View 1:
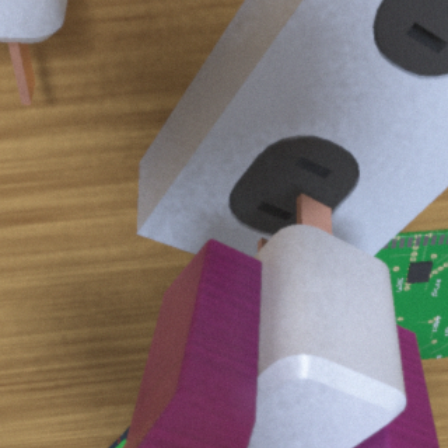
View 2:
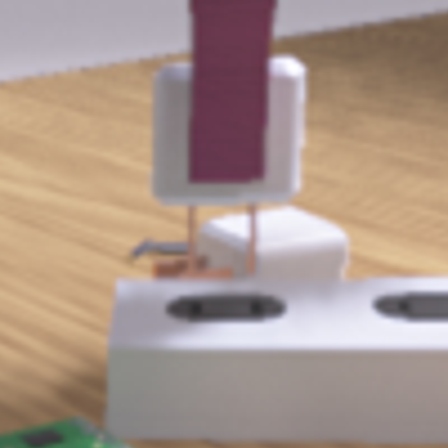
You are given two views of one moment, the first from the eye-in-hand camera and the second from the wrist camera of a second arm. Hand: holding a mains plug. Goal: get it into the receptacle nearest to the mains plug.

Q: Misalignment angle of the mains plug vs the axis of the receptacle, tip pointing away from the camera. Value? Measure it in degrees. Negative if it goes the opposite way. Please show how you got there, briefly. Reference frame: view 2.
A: If it were straight, the mains plug would be seen about 73° from end-on
It's seen about 80° from end-on
Its rear end leans 80 - 73 = 7° further from the camera, so its tip points nearer to the camera
So: -7

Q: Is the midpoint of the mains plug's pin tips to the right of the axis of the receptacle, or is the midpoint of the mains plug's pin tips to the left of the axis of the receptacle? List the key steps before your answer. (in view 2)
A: Tip at (220, 273), receptacle at (225, 307)
Gap along the axis ≈ 7.6 mm
Pushed straight in, it lands at (219, 307)
Its miss has a component of 6.6 px to the left
Scale that way ≈ 4.72 px/mm
Offset = 6.6 / 4.72 = 1.4 mm
So: left

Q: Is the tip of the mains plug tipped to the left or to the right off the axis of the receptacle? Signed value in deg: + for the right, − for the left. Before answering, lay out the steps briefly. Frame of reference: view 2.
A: Tip at (220, 273)
10 mm back along its center line: (222, 227)
If it were straight, that would be at (222, 228)
The difference has a component of 0.3 px to the left
At about 4.82 px/mm, that's 0.3 / 4.82 = 0.1 mm
Its rear end leans asin(0.1 / 10) = 1° that way, so its tip points to the right
So: +1
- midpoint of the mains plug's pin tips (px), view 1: (293, 224)
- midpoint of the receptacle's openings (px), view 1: (293, 190)
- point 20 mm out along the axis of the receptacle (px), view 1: (306, 272)
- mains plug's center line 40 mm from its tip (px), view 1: (294, 414)
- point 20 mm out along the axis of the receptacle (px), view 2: (229, 217)
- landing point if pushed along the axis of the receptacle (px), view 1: (289, 194)
